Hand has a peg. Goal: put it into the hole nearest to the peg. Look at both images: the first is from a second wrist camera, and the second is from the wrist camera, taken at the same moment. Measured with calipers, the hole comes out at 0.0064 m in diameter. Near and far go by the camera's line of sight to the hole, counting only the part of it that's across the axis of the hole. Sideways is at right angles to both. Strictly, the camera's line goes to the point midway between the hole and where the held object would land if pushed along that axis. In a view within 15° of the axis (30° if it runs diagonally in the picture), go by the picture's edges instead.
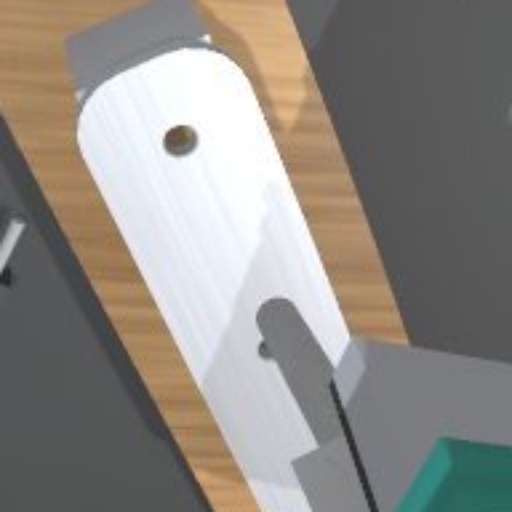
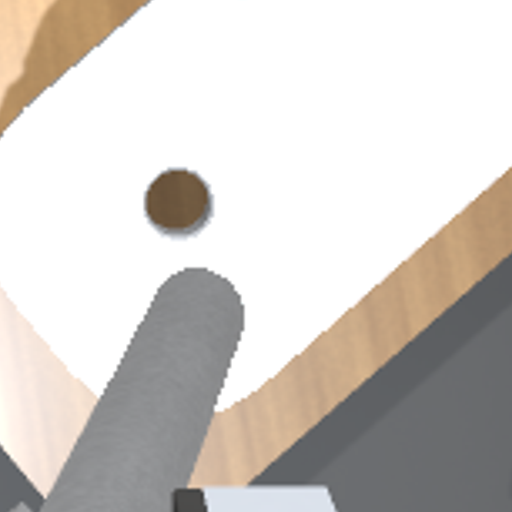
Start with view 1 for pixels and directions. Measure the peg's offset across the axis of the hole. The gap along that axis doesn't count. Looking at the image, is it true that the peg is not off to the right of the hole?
No
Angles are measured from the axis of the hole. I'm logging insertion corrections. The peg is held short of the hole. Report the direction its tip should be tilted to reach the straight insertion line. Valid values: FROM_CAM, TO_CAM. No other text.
TO_CAM
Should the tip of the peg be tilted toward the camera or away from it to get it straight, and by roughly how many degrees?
Toward the camera, 15°
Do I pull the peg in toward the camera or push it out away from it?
Push it out away from the camera, 1.0 mm.
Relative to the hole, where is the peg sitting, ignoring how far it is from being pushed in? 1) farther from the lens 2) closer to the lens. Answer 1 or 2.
2
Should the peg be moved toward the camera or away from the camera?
away from the camera
